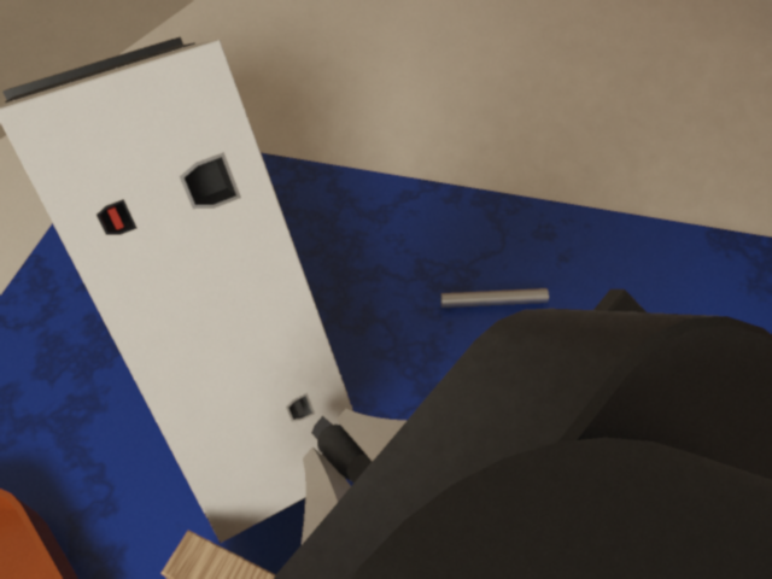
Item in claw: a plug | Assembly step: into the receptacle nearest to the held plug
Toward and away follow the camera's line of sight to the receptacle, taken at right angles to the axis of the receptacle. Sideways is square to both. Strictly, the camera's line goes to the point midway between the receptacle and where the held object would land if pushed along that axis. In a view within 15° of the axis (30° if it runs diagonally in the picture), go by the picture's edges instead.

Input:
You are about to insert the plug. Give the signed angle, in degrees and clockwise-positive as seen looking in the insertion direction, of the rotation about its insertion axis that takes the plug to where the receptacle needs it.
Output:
+24°
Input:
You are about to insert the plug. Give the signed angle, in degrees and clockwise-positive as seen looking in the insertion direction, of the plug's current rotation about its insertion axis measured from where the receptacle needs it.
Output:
-24°
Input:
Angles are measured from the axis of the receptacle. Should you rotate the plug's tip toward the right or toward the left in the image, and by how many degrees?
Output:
Toward the right, 5°
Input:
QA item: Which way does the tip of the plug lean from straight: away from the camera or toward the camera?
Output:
The tip leans 4° away from the camera.
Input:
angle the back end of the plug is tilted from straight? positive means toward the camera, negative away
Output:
+4°
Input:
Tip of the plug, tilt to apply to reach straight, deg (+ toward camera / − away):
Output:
4°
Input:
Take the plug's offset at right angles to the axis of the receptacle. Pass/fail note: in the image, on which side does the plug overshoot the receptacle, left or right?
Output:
Right
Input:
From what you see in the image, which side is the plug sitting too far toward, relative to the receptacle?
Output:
The right
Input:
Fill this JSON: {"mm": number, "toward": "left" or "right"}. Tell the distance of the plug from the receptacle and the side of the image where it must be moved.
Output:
{"mm": 2.5, "toward": "left"}
